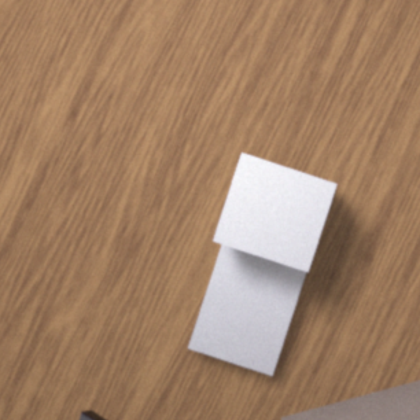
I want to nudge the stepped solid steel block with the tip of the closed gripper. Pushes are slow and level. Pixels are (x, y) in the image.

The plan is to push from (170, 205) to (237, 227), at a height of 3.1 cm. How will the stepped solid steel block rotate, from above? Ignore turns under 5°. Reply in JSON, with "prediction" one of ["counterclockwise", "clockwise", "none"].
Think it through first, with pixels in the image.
In the image, it goes mostly right.
The center of mass is at (270, 237).
The push's line passes through the center of mass.
Pushing right, through the center of mass, slides it with almost no turn.
Answer: {"prediction": "none"}
